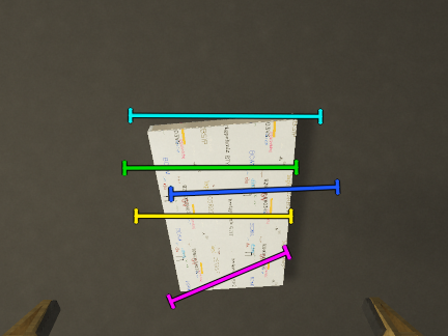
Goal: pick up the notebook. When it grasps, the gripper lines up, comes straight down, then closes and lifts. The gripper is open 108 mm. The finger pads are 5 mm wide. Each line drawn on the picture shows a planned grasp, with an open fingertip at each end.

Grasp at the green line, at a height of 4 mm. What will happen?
It's held firmly, and lifts cleanly.
